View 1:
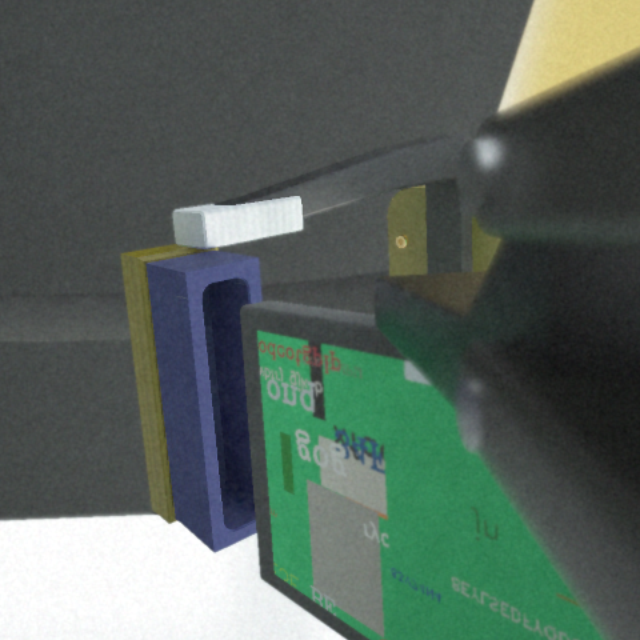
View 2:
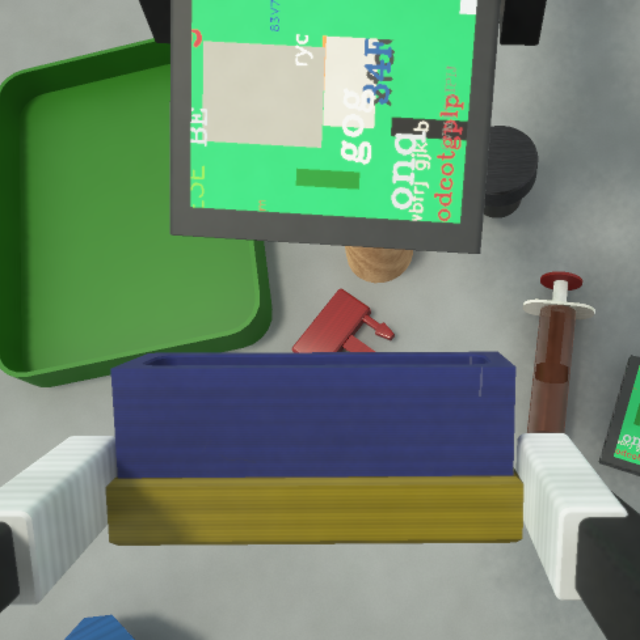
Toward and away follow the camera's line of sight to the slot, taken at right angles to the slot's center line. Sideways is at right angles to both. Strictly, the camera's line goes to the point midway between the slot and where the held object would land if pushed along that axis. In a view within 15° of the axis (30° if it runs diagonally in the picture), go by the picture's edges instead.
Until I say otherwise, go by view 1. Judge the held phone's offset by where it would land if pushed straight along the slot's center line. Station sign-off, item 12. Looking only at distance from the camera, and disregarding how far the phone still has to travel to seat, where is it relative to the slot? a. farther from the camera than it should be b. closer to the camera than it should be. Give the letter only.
b

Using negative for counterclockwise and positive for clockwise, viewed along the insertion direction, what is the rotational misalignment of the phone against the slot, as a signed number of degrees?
+3°

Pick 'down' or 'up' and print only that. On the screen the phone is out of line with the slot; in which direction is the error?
down

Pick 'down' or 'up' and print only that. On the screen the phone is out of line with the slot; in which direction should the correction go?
up

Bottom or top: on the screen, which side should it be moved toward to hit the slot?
top

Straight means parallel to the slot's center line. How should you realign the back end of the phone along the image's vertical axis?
Tilt it down

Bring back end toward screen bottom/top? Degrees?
Toward screen bottom, 4°

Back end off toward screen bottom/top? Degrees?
Toward screen top, 4°
